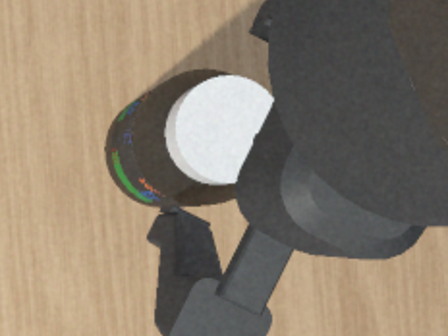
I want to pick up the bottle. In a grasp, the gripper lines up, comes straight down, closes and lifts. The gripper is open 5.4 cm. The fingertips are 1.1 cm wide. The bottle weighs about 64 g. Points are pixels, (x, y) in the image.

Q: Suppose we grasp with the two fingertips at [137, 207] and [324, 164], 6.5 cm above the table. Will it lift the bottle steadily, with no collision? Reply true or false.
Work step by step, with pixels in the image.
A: Way in: clear.
The fingers overlap it by 2.4 cm from their tips.
They meet a corner or a slope.
That's too steep for friction to hold.
Answer: false
